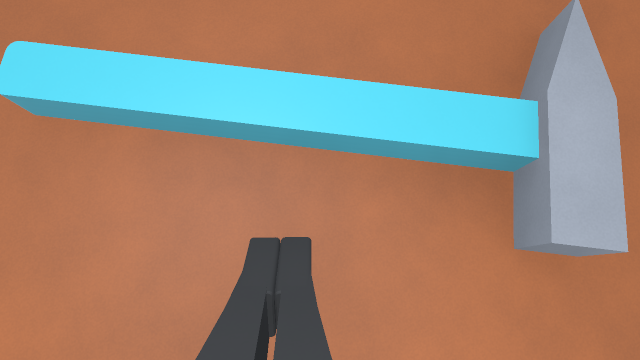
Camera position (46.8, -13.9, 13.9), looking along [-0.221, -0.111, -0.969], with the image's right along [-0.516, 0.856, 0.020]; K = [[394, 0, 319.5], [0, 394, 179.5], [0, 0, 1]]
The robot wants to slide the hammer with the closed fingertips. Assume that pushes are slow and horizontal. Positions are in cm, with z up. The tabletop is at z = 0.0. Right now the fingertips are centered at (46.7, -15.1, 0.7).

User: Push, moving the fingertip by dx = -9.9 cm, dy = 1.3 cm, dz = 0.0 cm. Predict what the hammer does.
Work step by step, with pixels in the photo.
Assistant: The push goes from (281, 257) to (448, 49).
In the photo, it goes mostly up.
The center of mass is at (526, 142). Projected to the push's height, it's at (519, 146).
The push's line passes left of the center of mass.
Pushing up, left of the center of mass, turns it clockwise.
Answer: It slides, and turns clockwise by about 55° (seen from above).
